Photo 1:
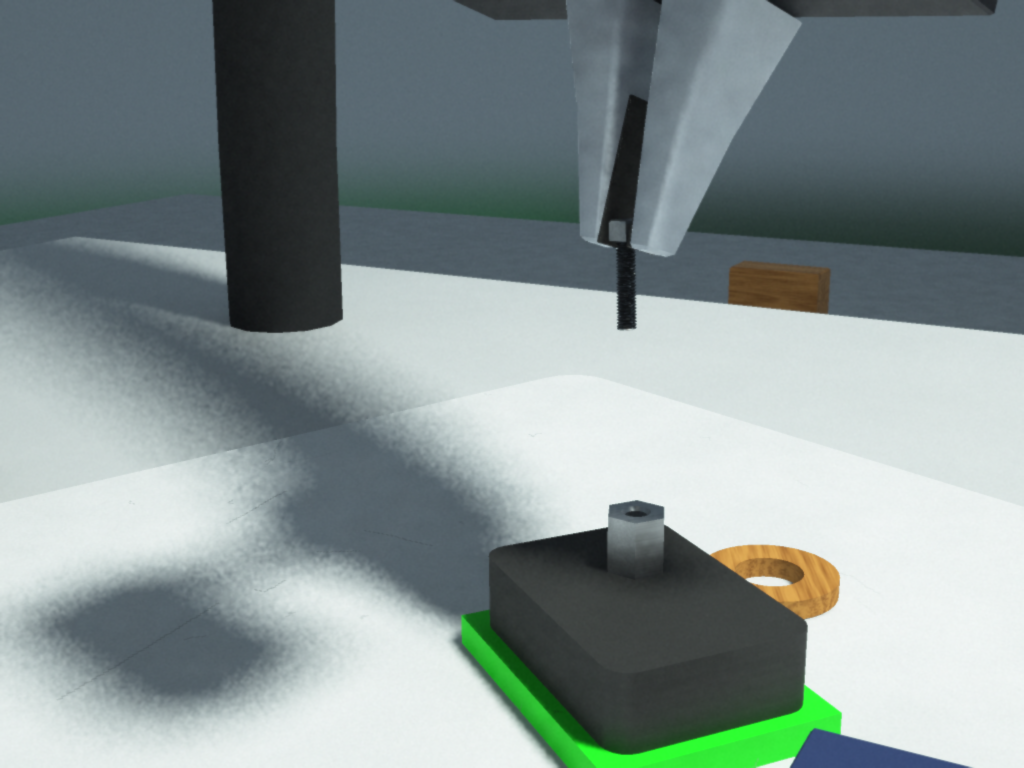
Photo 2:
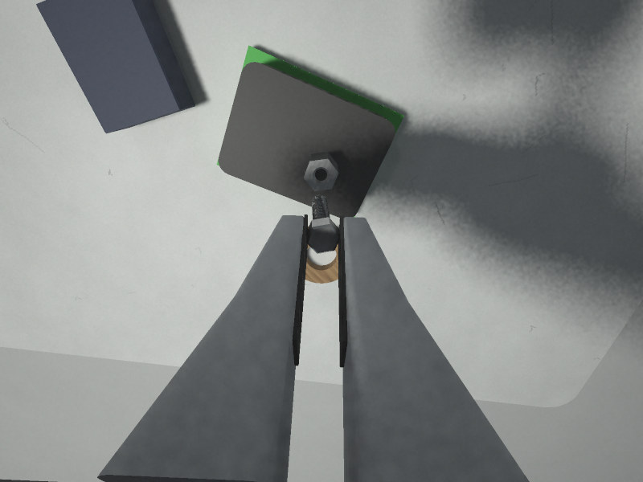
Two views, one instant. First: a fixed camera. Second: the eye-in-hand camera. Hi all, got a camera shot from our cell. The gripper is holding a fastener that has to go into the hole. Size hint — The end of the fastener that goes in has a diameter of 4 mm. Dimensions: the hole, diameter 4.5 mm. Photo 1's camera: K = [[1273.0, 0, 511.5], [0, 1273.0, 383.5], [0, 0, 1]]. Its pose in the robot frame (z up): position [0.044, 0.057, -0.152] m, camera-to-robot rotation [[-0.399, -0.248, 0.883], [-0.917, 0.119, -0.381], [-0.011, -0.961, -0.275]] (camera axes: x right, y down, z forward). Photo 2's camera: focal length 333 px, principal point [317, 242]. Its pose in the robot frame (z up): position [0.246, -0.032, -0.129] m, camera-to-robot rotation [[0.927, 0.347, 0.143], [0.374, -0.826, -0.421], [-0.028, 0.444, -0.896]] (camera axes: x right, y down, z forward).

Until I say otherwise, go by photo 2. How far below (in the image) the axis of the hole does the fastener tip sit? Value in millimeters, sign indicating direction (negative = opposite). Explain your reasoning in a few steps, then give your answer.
Leading end at [319, 201], hole at [321, 175]
Gap along the axis ≈ 38.7 mm
Pushed straight in, it lands at [321, 165]
Its miss has a component of 9.7 px up in the image
Scale that way ≈ 2.74 px/mm
Offset = 9.7 / 2.74 = 3.5 mm
Answer: -3.5
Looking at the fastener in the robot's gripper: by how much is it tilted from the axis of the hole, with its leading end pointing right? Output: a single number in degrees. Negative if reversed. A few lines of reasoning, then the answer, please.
Leading end at [319, 201]
20 mm back along its center line: [323, 237]
If it were straight, that would be at [317, 234]
The difference has a component of 5.9 px right
At about 4.95 px/mm, that's 5.9 / 4.95 = 1.2 mm
Its back end leans asin(1.2 / 20) = 3° that way, so its leading end points left
Answer: -3
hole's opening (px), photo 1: [636, 511]
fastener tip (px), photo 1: [626, 329]
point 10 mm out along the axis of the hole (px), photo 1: [637, 465]
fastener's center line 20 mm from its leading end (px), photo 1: [625, 225]
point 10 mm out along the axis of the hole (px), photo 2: [320, 183]
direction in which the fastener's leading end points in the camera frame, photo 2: [-0.03, -0.47, 0.88]
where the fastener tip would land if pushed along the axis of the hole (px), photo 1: [624, 515]
